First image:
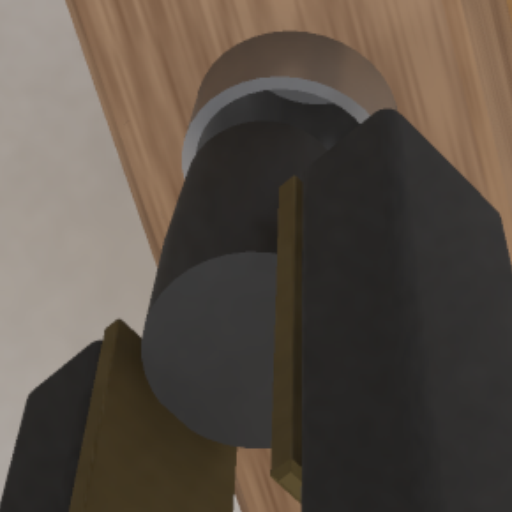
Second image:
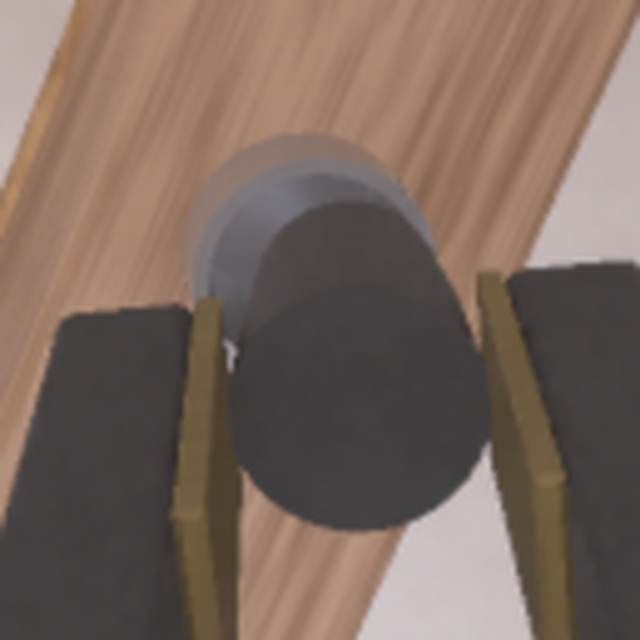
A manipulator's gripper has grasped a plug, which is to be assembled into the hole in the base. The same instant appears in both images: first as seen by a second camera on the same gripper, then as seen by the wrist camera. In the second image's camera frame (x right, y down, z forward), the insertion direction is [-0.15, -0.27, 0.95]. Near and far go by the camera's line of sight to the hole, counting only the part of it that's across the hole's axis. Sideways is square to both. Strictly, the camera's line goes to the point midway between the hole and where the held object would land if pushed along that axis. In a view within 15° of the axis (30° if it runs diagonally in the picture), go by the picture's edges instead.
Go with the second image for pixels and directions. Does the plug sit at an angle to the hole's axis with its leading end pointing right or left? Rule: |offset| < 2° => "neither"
Right
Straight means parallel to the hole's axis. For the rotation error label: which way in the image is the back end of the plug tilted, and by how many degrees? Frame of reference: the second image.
Left, 7.6°
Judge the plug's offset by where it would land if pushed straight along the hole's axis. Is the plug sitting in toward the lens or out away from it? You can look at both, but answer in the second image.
out
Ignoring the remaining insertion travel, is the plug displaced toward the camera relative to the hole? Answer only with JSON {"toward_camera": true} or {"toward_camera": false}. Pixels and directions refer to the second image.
{"toward_camera": false}
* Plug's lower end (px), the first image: (264, 192)
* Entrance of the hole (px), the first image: (287, 168)
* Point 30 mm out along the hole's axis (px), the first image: (242, 399)
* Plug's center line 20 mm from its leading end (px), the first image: (257, 320)
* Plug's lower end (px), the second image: (348, 289)
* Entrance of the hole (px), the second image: (316, 278)
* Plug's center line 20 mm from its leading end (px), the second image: (357, 386)
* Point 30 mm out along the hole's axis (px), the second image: (390, 420)
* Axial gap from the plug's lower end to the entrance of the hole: 2 mm
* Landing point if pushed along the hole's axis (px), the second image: (343, 280)
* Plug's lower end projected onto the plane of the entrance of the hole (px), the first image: (267, 177)
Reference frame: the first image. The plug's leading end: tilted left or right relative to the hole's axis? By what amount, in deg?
Left, 4.6°
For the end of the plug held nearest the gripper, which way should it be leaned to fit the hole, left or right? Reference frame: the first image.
left
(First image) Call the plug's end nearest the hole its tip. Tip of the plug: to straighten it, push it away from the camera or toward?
Toward
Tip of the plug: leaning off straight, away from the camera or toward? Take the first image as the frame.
Away
